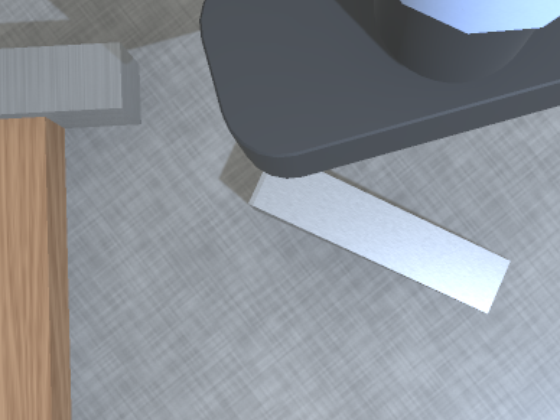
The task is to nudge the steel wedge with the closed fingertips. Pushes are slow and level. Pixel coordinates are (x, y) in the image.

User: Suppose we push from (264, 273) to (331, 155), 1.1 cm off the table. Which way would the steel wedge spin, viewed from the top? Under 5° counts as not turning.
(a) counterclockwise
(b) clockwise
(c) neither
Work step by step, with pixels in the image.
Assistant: In the image, it goes mostly up.
The center of mass is at (352, 220).
The push's line passes left of the center of mass.
Pushing up, left of the center of mass, turns it clockwise.
Answer: b
